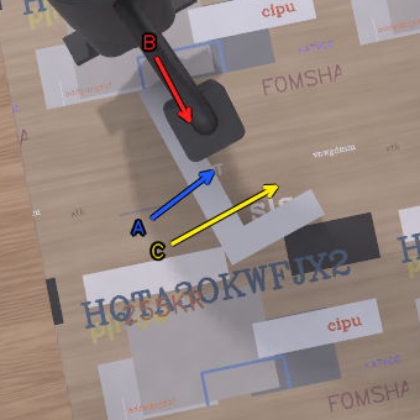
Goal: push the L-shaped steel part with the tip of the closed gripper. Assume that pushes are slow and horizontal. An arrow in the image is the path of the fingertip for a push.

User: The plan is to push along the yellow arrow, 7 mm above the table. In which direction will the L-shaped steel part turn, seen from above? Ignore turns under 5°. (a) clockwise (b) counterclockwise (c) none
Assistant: b
